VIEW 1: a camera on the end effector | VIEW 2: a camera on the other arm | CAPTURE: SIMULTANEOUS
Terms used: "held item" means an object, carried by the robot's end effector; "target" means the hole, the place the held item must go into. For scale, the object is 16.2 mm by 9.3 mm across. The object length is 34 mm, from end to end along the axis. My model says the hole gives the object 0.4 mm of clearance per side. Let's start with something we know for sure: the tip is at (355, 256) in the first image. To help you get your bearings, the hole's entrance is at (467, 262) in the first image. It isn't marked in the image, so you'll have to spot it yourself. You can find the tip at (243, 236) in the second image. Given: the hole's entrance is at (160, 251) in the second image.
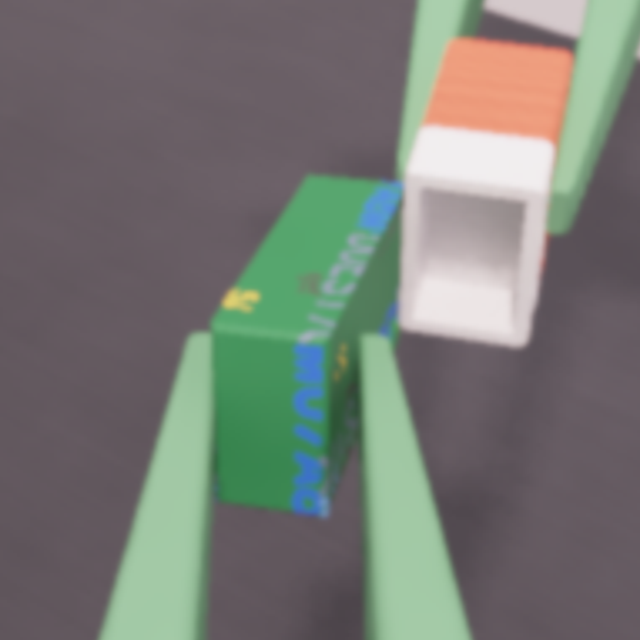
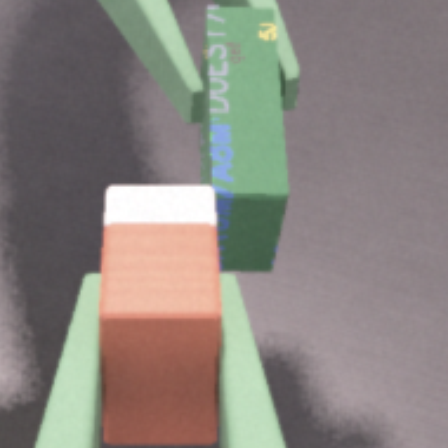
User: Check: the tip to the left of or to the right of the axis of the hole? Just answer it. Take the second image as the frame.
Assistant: Right
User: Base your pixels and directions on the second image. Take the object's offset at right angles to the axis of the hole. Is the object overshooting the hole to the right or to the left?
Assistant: right
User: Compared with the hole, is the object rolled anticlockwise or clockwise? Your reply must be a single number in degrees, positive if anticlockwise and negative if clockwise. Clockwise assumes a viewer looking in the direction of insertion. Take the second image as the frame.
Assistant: 3
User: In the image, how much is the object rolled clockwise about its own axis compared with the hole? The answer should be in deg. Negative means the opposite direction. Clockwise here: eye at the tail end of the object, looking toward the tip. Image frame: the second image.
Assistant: -3
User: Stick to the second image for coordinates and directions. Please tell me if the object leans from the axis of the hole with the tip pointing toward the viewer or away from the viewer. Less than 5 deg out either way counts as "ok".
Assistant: Away
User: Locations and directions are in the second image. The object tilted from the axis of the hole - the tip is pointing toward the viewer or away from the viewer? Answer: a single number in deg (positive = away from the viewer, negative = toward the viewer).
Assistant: 17
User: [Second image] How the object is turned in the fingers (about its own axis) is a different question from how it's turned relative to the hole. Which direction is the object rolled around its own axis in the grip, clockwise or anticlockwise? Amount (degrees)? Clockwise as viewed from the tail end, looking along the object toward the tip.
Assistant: 0 deg
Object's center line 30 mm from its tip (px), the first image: (281, 399)
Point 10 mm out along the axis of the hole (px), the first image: (450, 330)
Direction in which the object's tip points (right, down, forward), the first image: [0.24, -0.42, 0.87]
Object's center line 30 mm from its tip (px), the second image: (235, 68)
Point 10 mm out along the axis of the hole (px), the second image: (160, 206)
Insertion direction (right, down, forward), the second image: [0.00, 0.61, -0.79]
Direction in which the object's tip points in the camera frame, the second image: [0.00, 0.81, -0.58]
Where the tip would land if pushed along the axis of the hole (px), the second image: (245, 247)
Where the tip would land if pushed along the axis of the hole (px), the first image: (360, 241)
